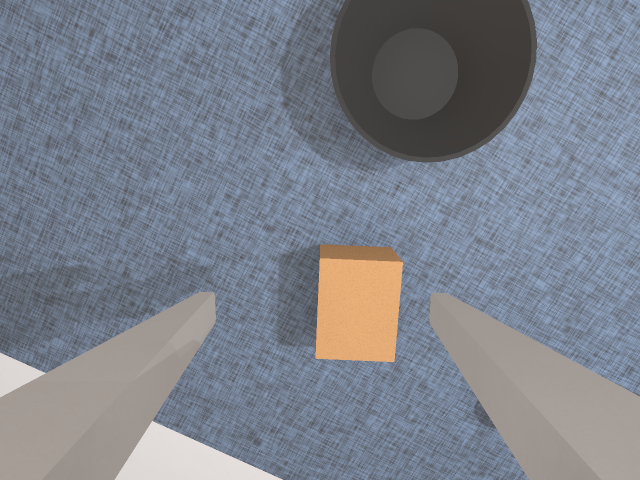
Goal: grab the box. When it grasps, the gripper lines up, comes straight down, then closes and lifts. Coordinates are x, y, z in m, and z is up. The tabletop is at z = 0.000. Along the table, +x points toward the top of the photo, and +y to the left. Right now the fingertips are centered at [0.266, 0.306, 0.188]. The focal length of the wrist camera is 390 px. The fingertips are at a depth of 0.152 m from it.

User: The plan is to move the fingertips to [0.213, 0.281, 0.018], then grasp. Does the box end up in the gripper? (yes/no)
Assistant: yes

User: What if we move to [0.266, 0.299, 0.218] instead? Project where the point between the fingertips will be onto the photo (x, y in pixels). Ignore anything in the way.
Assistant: [343, 340]

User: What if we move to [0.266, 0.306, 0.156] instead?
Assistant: [322, 282]

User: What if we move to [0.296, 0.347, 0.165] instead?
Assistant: [227, 221]

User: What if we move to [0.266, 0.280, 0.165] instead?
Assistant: [380, 288]
